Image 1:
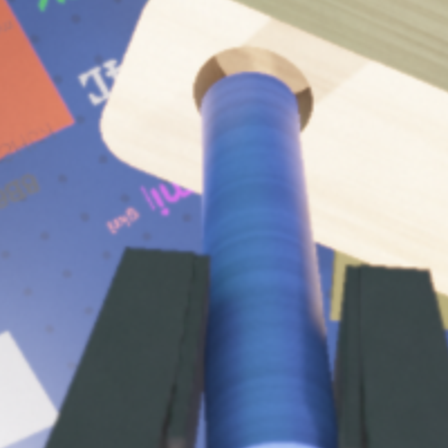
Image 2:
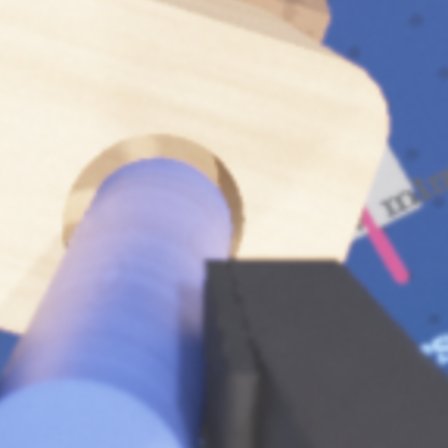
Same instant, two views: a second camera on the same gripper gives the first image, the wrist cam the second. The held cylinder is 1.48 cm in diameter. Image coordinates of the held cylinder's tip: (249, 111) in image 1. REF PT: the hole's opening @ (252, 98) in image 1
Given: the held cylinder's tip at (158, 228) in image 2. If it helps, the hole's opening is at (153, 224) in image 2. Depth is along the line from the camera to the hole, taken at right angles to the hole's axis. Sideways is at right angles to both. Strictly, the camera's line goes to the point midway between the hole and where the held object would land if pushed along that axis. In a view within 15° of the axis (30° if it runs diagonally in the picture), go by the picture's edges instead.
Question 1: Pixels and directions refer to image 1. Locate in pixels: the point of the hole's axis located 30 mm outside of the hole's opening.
(210, 225)
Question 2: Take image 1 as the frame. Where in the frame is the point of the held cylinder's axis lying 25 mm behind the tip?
(256, 221)
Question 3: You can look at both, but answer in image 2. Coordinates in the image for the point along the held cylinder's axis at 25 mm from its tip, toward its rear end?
(135, 300)
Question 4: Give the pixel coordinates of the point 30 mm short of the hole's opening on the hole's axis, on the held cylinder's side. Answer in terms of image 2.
(206, 313)
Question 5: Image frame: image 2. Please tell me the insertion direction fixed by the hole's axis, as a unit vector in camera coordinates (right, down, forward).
[-0.12, -0.29, 0.95]
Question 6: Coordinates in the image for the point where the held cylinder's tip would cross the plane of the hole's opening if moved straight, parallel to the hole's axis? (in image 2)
(153, 221)
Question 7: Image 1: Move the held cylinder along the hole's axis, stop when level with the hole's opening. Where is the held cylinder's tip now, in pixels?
(252, 100)
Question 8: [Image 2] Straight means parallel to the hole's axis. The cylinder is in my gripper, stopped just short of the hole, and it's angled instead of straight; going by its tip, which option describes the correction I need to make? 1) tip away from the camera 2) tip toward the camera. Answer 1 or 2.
2
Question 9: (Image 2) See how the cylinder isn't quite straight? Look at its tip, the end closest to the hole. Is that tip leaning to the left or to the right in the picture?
Right
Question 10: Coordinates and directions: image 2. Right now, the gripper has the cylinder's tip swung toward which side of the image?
Right
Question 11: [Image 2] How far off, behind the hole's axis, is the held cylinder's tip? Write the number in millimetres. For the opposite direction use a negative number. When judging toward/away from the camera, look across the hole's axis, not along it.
-0.3
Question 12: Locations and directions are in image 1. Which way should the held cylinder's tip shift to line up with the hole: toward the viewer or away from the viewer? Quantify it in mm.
0.3 mm toward
